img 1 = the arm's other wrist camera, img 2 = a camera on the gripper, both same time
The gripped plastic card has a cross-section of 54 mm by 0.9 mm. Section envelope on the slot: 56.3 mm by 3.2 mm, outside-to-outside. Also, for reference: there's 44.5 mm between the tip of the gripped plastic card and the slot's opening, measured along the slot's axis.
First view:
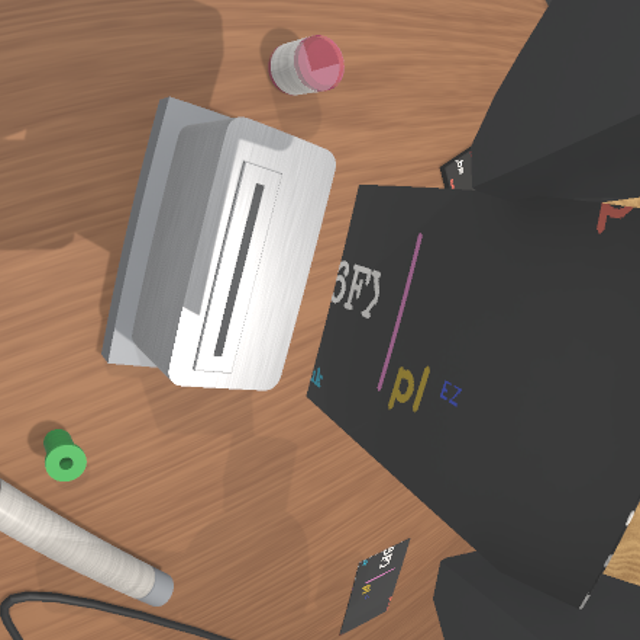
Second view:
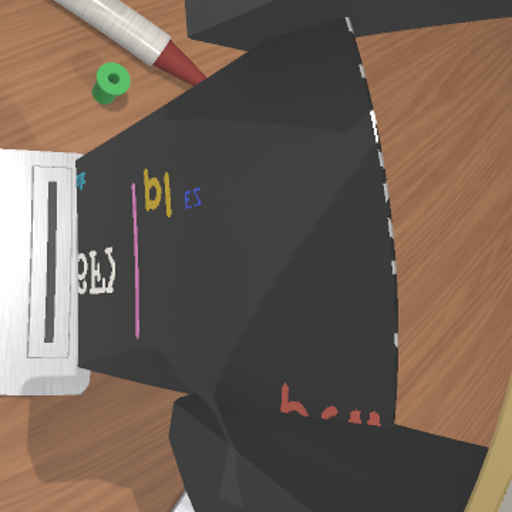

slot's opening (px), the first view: (238,271)
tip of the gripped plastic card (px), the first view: (334,292)
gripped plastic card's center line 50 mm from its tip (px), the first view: (474,355)
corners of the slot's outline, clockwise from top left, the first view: (256,182), (264,185), (221,356), (213,355)
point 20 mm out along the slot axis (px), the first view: (272,285)
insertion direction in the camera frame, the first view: [-0.50, -0.28, 0.82]
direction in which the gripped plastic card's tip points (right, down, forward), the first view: [-0.32, -0.26, 0.91]
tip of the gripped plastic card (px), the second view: (79,262)
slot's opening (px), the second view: (51,261)
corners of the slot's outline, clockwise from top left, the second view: (48,181), (57,181), (53,342), (44,342)
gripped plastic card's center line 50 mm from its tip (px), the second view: (205,238)
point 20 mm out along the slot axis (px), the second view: (63,256)
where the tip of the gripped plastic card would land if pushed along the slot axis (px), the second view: (48,271)
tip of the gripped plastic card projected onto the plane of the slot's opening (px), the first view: (244,260)
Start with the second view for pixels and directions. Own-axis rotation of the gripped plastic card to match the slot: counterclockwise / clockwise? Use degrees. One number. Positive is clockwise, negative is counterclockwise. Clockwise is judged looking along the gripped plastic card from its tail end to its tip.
1.6
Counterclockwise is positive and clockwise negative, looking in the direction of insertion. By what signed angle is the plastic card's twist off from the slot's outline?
+1.6°
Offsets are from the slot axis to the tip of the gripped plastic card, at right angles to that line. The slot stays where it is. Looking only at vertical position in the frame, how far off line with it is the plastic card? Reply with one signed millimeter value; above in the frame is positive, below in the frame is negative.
-3.7 mm
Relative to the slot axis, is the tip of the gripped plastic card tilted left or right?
left
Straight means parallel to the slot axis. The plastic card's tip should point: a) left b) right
b
